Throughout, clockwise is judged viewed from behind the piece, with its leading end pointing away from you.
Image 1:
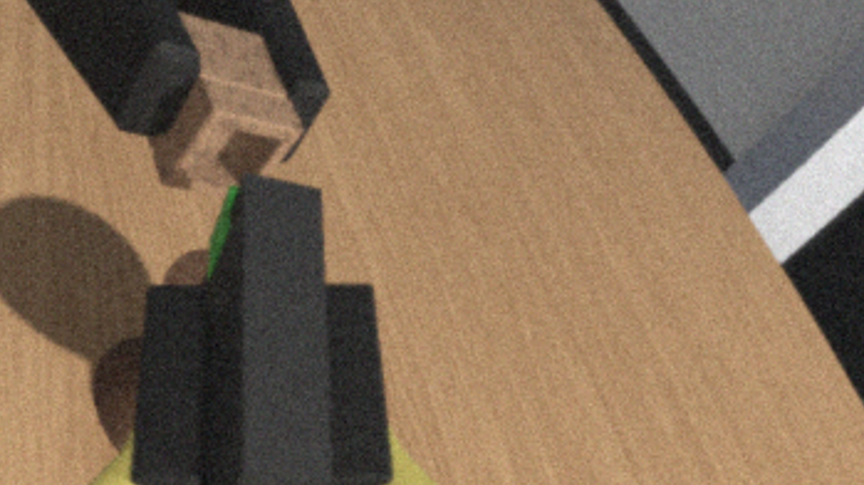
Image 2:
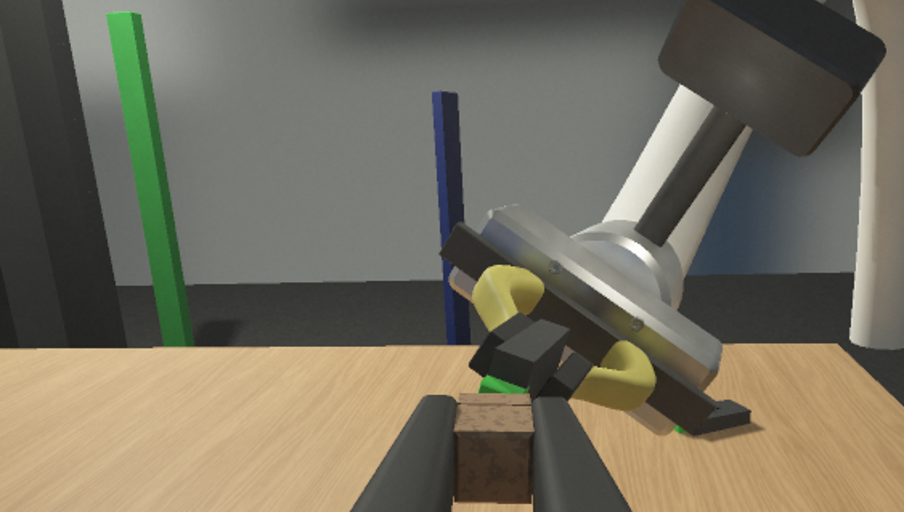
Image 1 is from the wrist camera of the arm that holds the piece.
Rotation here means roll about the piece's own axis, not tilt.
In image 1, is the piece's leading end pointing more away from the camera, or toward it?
Away
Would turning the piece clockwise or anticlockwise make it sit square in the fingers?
Anticlockwise
